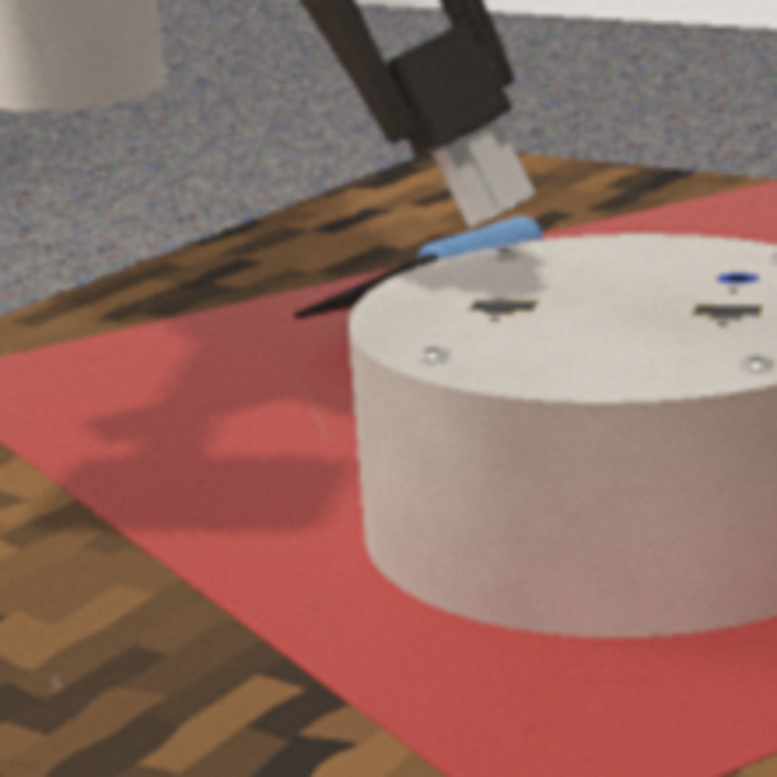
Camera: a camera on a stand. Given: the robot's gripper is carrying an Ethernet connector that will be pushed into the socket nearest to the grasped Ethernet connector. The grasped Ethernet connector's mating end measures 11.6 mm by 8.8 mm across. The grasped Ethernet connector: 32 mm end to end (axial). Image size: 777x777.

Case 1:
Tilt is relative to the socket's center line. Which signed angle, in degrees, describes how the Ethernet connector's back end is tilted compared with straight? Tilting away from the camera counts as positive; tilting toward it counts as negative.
+12°

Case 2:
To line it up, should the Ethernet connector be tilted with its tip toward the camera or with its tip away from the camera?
Tilt it 12° with its tip away from the camera.

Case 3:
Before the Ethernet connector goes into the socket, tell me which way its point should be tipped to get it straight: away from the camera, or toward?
Away

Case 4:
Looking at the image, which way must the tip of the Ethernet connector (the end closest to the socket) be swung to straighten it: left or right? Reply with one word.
left

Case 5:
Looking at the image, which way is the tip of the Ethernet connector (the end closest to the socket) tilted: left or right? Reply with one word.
right
